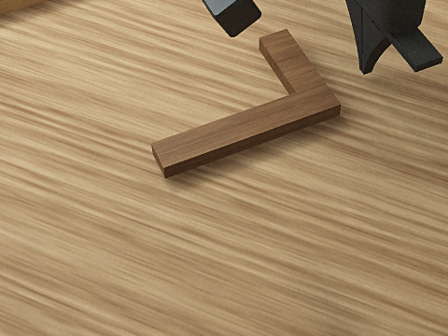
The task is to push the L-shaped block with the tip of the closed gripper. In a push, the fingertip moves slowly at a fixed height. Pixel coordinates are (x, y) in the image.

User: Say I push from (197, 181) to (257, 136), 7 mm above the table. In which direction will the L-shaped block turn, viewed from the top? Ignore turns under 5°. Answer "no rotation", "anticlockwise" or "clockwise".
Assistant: no rotation
